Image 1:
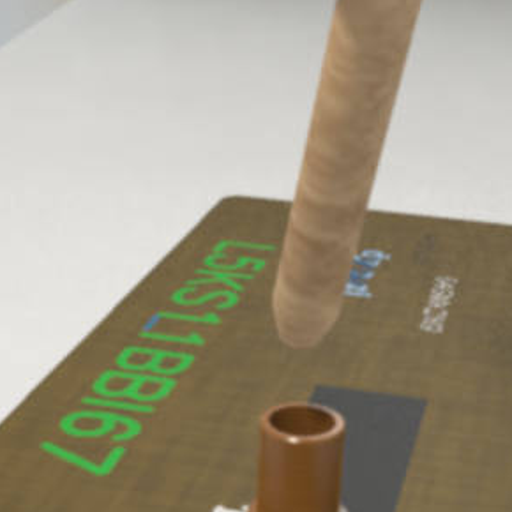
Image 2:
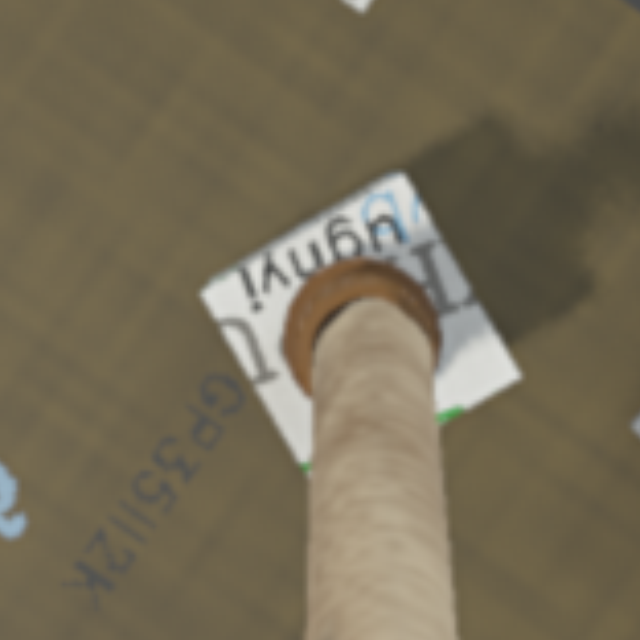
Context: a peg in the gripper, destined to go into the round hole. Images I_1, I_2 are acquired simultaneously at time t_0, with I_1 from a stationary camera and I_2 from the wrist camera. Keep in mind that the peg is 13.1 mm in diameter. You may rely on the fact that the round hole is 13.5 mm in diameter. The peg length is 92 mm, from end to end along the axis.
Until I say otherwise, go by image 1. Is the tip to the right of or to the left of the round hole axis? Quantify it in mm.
1.5 mm left
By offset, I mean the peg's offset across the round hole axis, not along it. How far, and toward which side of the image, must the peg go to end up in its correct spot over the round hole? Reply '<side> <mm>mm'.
right 1.5mm
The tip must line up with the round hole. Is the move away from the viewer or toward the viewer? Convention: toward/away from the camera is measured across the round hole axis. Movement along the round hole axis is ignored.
toward
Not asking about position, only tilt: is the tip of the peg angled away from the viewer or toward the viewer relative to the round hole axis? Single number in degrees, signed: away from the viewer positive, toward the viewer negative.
19.9
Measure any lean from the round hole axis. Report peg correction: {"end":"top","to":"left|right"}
{"end":"top","to":"left"}
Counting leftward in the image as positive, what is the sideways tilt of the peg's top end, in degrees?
-7.8°
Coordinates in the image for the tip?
(299, 334)
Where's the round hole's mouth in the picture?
(302, 420)
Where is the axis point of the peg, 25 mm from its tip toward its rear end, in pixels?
(322, 235)
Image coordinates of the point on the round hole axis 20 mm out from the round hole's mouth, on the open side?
(307, 327)
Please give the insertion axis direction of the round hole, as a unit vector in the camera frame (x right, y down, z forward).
[-0.04, 0.92, 0.38]
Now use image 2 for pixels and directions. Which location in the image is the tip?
(371, 331)
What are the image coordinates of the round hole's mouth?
(366, 353)
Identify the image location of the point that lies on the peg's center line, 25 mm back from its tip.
(375, 438)
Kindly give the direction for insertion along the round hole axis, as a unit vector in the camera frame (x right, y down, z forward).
[0.00, -0.03, 1.00]
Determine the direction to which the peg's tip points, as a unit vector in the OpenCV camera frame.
[0.01, -0.39, 0.92]
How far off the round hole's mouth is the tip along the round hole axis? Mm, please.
16.9 mm
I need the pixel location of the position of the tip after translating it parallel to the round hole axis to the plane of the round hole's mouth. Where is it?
(367, 321)
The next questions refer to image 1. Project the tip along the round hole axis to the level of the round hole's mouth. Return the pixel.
(295, 412)
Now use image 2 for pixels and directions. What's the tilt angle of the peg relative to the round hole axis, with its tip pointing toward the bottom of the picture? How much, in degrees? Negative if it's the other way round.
-21.3
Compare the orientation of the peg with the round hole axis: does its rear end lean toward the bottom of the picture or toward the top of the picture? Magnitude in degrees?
21.3 deg down
